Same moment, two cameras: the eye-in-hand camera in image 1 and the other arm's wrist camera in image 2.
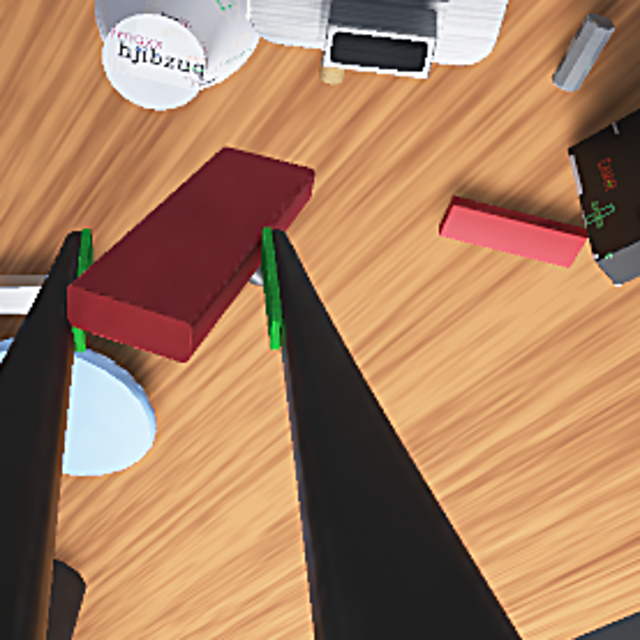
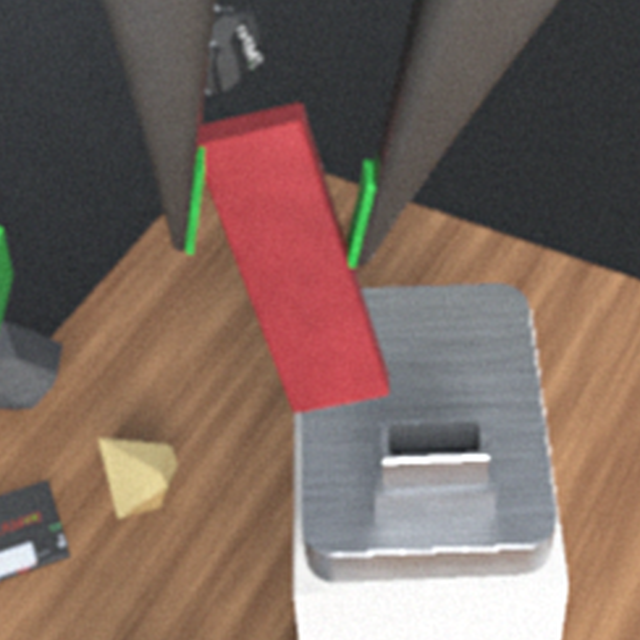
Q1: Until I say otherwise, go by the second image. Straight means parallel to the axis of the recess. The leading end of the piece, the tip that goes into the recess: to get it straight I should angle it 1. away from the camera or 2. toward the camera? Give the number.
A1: 1

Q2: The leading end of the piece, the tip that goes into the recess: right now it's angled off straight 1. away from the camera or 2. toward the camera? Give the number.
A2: 2

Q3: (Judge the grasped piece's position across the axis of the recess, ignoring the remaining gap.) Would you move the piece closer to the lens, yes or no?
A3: No

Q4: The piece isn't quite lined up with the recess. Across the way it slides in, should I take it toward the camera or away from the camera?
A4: away

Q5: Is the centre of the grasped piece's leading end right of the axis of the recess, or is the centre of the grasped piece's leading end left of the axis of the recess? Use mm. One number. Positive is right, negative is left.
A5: -19

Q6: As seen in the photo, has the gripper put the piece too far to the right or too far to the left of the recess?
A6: It has put it too far to the left.

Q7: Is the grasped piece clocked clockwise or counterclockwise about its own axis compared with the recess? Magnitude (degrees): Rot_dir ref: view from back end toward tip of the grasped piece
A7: 0 deg

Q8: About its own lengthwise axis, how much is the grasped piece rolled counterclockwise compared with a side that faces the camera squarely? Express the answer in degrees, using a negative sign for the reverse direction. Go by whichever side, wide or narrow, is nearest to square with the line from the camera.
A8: -13

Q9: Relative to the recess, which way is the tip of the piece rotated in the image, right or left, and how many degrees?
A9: Right, 13 degrees
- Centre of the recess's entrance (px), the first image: (378, 52)
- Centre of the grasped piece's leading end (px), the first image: (266, 173)
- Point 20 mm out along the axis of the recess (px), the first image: (374, 108)
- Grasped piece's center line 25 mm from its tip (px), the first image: (219, 224)
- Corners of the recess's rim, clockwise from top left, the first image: (333, 30), (430, 42), (422, 74), (328, 62)
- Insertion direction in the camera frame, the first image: [0.17, -0.69, 0.70]
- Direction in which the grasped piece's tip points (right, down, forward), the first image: [0.37, -0.42, 0.83]
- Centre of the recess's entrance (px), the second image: (434, 438)
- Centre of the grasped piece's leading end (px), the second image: (341, 393)
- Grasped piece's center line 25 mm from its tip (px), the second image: (304, 289)
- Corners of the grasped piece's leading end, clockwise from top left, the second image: (294, 391), (389, 372), (390, 395), (292, 415)
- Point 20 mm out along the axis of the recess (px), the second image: (435, 384)
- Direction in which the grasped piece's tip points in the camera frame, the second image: [0.25, 0.80, 0.54]
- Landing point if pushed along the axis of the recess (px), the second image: (347, 481)
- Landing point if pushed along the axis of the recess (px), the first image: (284, 80)

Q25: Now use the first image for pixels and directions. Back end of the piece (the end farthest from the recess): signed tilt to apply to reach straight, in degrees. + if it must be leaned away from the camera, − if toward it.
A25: 17°

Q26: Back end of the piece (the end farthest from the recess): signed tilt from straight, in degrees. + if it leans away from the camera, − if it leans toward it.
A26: -17°
